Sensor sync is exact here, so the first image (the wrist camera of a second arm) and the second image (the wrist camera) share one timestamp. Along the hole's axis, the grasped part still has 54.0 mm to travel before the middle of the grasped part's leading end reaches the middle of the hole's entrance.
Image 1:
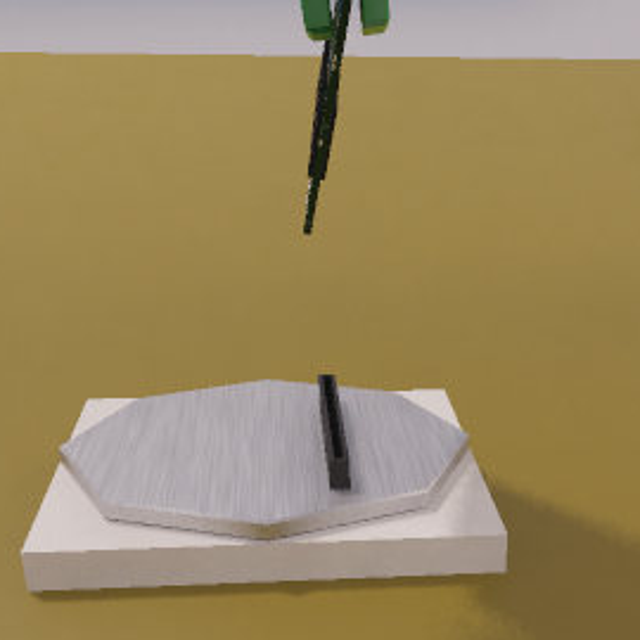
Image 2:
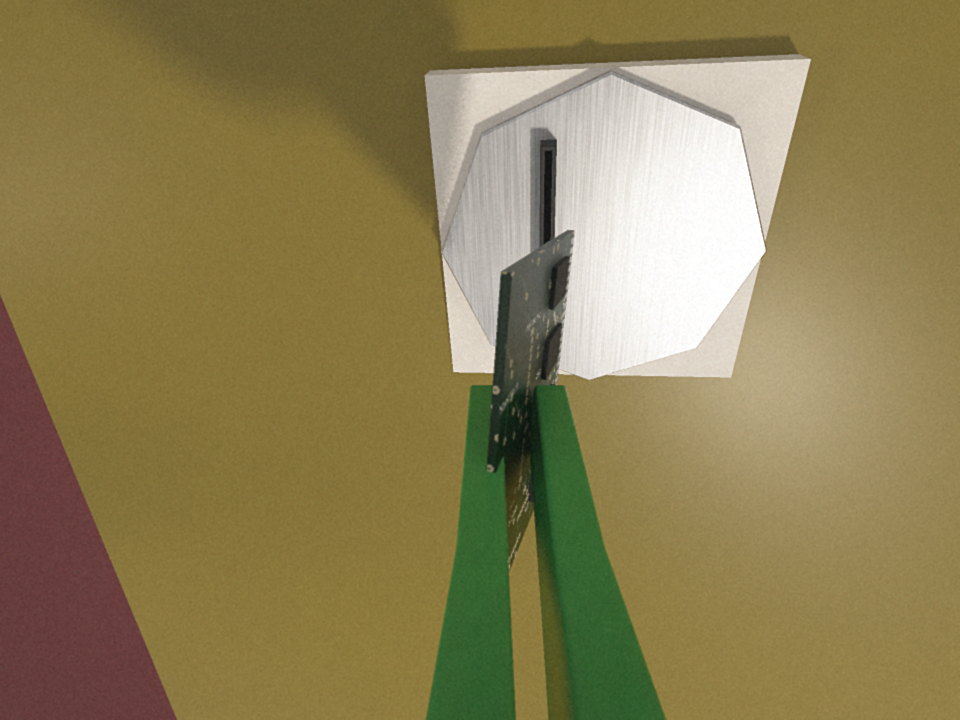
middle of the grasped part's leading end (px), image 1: (313, 173)
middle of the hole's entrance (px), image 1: (332, 412)
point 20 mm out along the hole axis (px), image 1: (330, 330)
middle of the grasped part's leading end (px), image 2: (556, 364)
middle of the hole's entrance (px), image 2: (546, 255)
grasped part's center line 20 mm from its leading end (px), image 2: (538, 396)
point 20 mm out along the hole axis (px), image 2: (546, 284)
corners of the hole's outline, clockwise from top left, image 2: (544, 152), (552, 152), (548, 339), (542, 339)
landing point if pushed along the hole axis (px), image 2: (555, 266)
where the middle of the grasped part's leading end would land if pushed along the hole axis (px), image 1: (320, 408)
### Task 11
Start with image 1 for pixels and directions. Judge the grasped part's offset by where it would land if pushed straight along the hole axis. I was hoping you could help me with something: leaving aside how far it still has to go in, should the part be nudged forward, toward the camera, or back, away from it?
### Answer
forward
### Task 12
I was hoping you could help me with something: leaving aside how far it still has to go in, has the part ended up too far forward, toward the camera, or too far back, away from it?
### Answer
back
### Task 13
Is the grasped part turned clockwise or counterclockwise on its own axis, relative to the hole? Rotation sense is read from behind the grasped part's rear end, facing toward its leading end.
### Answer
clockwise
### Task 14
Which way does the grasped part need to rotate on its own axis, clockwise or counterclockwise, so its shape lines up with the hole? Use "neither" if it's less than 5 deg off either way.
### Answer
neither
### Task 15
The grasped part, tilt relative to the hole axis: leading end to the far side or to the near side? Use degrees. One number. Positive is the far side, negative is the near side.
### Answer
15.0
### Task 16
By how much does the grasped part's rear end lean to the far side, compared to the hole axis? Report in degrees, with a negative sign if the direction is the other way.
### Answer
-15.0
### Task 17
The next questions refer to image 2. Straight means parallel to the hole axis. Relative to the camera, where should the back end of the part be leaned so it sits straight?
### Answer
Away from the camera
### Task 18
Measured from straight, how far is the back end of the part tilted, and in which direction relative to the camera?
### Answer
15.6°, toward the camera
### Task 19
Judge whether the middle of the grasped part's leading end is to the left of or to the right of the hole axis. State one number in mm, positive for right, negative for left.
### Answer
2.7
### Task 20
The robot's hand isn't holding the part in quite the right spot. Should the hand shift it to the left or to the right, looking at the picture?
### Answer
It should shift it to the left.
